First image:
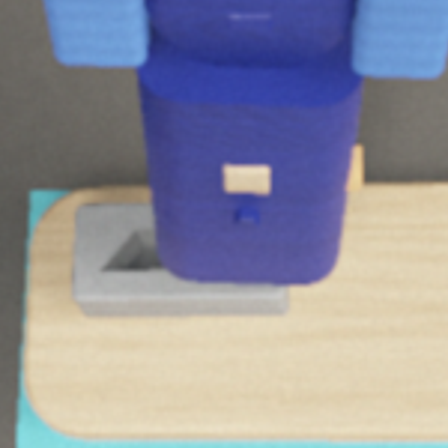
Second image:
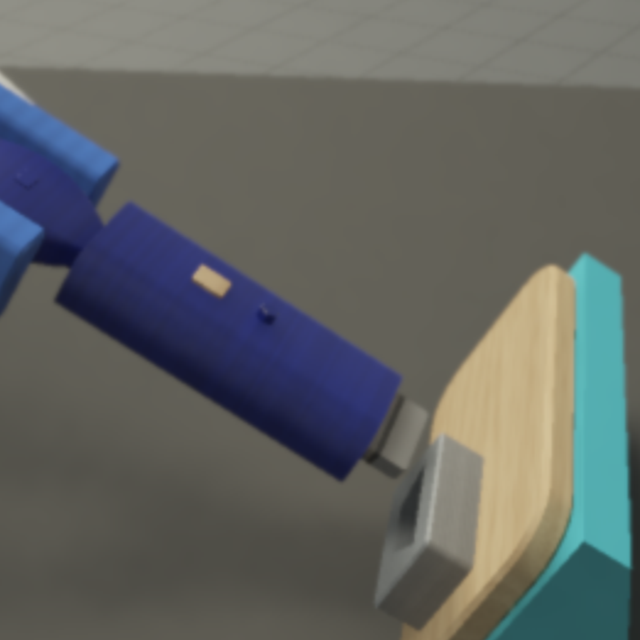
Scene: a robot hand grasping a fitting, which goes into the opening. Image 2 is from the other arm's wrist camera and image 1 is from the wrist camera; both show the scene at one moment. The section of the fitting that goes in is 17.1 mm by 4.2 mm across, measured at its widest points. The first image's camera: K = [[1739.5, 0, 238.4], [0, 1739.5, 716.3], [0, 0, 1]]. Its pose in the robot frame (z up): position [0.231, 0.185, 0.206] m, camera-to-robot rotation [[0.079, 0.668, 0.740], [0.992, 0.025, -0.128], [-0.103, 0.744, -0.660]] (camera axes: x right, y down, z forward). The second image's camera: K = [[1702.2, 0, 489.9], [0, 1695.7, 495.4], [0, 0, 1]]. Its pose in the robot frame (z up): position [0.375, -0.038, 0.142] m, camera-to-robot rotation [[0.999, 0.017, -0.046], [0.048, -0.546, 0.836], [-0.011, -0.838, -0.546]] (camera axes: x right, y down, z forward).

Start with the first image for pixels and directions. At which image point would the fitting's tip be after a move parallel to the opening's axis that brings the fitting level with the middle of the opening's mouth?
(251, 272)
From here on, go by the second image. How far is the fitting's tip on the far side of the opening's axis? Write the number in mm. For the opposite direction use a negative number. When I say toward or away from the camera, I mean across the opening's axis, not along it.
7
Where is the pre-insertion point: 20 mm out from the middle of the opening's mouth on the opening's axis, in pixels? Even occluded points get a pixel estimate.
(278, 439)
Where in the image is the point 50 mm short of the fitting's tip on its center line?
(89, 247)
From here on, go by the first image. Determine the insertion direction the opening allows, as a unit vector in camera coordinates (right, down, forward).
[0.12, 0.12, 0.98]
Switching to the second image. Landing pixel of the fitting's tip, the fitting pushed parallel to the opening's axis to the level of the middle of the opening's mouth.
(426, 461)
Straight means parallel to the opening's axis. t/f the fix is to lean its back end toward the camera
true
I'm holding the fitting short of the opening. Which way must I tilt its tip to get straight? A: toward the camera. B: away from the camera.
B
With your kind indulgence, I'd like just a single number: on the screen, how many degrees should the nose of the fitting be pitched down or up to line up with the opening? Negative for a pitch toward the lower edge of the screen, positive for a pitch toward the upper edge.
+2°
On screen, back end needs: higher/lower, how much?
Lower, 2°
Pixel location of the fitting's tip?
(410, 451)
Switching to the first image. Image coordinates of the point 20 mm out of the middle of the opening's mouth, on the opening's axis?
(150, 182)
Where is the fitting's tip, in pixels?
(248, 264)
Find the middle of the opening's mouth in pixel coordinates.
(178, 249)
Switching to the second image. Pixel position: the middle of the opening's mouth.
(408, 515)
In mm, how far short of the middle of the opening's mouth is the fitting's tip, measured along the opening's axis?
3 mm
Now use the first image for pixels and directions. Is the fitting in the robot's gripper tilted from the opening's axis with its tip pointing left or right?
left
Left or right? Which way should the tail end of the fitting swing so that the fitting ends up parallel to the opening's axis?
left
